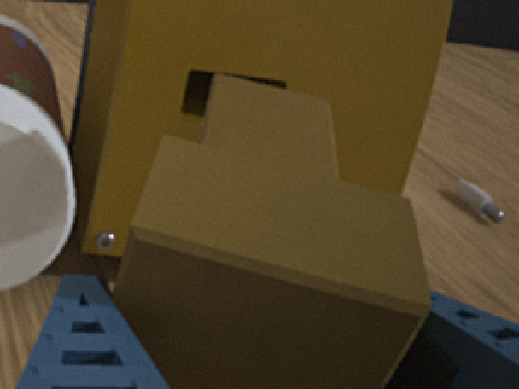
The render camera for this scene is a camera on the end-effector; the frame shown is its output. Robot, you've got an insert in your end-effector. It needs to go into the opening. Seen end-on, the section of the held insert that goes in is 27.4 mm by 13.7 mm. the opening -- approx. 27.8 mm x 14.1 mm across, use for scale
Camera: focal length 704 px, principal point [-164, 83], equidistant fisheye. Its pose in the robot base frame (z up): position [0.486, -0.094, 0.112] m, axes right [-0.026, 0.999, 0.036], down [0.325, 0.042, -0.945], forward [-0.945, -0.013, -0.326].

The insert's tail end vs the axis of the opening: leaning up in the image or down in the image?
down

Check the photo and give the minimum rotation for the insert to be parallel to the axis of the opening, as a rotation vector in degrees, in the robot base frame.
[-2, -8, 19]

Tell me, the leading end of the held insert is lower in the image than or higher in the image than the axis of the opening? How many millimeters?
5 mm higher

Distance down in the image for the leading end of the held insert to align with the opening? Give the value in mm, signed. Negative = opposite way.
5

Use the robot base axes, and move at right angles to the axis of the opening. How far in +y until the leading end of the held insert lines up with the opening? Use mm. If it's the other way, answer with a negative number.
0

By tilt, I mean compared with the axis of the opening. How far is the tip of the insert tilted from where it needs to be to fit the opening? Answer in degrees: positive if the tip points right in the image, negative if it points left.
+19°

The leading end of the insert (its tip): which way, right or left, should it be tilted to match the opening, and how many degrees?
Left, 19°

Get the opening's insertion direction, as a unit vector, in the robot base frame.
[-0.98, 0.22, 0.00]

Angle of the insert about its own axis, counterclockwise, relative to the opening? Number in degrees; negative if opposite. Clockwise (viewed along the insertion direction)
0

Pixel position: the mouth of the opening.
[234, 101]

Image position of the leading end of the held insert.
[265, 114]

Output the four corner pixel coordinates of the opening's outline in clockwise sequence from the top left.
[188, 68], [287, 81], [275, 133], [178, 122]

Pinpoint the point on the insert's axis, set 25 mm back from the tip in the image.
[262, 169]

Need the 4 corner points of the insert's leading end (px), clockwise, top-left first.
[214, 72], [330, 100], [313, 155], [201, 127]

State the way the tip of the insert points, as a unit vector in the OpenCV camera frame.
[0.54, -0.38, 0.75]

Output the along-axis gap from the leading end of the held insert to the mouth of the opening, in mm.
23

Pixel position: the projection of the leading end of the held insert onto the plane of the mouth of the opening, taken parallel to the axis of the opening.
[236, 82]
